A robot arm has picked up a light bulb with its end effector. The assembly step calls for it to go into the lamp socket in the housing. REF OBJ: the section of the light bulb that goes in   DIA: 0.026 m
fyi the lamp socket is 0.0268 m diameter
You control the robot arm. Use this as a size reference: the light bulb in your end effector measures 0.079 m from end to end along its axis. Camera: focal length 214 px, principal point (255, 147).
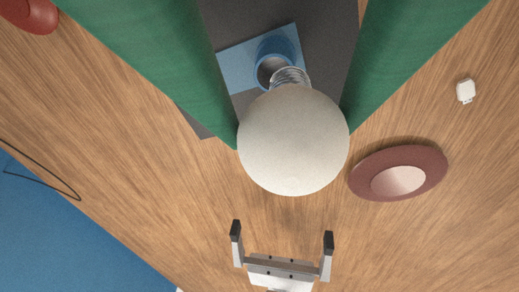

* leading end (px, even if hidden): (289, 84)
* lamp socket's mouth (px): (274, 74)
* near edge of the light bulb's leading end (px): (290, 66)
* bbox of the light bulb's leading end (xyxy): [271, 66, 308, 101]
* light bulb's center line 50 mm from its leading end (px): (290, 133)
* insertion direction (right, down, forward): [0.10, -0.68, 0.73]
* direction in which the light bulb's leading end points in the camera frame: [0.11, -0.66, 0.74]
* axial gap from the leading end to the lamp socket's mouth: 29.4 mm
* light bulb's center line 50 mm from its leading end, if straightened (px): (291, 134)
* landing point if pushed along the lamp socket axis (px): (288, 66)
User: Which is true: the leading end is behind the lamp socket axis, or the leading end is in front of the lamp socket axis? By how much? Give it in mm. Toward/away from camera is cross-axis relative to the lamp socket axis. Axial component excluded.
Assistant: in front, 6.4 mm
